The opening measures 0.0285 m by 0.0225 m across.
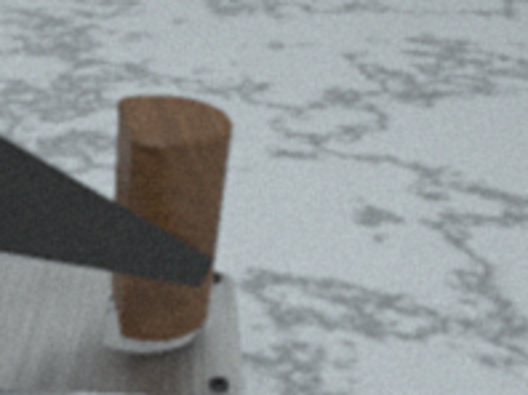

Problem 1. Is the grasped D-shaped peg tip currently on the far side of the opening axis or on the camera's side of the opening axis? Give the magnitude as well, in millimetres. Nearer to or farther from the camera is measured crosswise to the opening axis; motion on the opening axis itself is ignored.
Camera's side, 0.9 mm

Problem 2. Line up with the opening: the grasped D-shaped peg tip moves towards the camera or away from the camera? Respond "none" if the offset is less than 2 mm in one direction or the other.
none

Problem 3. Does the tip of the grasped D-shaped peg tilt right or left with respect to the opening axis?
Left

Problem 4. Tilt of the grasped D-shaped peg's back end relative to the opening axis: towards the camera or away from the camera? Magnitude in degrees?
Towards, 2°

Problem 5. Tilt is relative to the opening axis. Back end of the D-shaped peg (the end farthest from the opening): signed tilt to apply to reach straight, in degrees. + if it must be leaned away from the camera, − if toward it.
2°

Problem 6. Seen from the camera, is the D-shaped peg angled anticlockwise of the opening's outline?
Yes

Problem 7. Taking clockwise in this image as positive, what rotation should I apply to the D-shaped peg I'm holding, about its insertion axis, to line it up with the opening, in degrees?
+10°

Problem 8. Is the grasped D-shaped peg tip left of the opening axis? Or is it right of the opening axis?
Right

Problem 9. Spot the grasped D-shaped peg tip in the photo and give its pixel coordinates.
(148, 310)

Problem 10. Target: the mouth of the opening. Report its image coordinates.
(140, 320)

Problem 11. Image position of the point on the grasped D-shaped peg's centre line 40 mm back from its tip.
(162, 141)

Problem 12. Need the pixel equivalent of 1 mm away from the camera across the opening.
2.1

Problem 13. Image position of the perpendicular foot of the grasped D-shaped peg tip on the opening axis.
(140, 308)

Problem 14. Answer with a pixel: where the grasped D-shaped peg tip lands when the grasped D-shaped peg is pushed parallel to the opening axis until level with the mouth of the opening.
(148, 322)
